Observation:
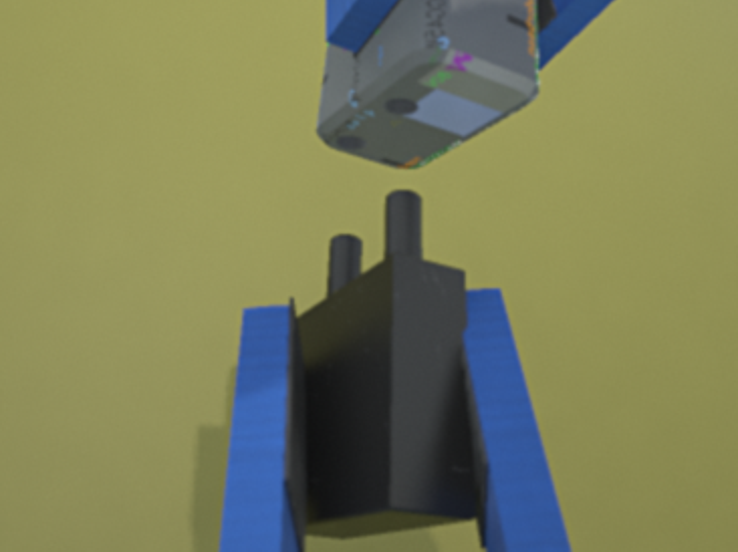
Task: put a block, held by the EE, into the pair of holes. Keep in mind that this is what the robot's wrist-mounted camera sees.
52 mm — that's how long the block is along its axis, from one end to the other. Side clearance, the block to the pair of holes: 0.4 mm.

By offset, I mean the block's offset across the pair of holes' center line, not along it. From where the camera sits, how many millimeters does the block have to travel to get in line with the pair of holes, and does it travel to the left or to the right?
1 mm, to the left
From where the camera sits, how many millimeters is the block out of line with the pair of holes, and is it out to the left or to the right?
1 mm, to the right
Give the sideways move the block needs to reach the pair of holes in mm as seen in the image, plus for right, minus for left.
-1 mm
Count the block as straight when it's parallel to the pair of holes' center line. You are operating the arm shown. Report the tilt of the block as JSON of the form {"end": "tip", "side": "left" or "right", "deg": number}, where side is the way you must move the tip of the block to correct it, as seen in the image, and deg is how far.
{"end": "tip", "side": "right", "deg": 3}
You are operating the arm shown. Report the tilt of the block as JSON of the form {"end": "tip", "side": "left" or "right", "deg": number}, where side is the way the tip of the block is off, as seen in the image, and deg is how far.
{"end": "tip", "side": "left", "deg": 3}
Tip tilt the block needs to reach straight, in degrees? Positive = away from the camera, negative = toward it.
-6°
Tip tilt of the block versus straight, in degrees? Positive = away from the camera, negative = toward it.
+6°
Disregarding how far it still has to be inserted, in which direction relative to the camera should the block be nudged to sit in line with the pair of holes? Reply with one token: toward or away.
away
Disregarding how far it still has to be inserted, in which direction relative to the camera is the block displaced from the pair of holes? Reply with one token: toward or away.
toward
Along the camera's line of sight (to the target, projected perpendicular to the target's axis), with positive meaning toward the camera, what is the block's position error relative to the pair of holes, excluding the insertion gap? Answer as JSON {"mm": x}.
{"mm": 13}
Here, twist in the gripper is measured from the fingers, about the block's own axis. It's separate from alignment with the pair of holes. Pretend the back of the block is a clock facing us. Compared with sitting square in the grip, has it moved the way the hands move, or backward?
It has moved the way the hands move, 31°.
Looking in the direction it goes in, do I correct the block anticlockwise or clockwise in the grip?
anticlockwise
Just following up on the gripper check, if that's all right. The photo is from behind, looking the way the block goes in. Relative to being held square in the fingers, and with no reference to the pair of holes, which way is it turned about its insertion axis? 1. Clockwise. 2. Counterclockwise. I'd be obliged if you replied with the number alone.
1
